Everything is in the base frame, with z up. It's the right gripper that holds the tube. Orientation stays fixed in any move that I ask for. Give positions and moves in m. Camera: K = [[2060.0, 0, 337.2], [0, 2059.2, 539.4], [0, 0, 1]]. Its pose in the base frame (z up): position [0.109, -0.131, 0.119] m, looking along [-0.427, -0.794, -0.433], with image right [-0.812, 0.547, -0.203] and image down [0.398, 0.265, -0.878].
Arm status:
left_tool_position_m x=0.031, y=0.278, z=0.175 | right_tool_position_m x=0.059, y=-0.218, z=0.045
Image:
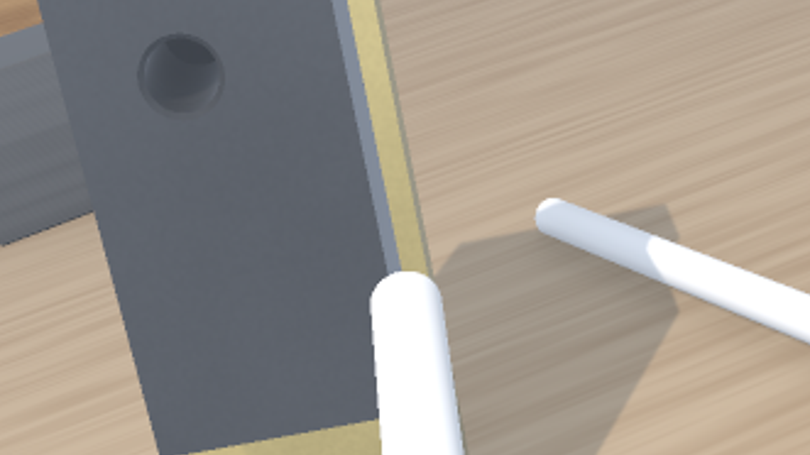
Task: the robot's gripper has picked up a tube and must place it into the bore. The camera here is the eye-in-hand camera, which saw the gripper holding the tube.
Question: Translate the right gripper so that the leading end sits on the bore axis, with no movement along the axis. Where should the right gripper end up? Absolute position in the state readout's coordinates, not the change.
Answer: x=0.075, y=-0.229, z=0.064
